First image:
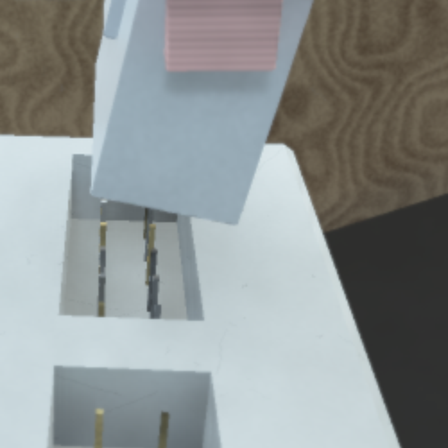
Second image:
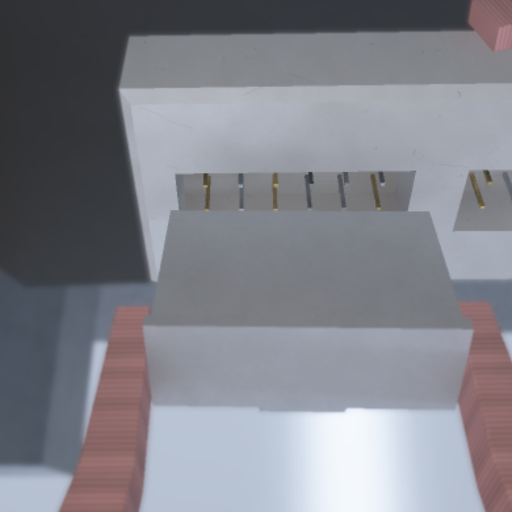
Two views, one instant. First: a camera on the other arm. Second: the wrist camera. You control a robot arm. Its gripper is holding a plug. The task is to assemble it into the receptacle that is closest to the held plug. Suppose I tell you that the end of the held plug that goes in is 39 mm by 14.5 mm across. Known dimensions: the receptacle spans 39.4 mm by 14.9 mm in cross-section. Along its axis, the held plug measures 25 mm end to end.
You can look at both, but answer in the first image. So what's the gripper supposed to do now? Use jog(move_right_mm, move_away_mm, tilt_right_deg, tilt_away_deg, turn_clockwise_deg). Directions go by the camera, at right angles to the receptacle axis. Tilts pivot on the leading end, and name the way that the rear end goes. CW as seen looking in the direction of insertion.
jog(-2.4, -0.1, -11, -2, 0)
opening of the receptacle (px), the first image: x=129, y=225
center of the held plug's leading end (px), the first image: x=155, y=134
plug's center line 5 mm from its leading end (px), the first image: x=167, y=93
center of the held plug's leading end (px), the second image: x=297, y=247
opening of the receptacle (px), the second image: x=293, y=204
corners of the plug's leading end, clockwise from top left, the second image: x=170, y=209, x=429, y=210, x=417, y=283, x=176, y=281
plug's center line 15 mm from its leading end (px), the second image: x=301, y=314
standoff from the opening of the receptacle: 11.7 mm
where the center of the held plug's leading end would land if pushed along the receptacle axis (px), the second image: x=294, y=194
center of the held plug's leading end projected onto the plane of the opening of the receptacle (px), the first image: x=149, y=226
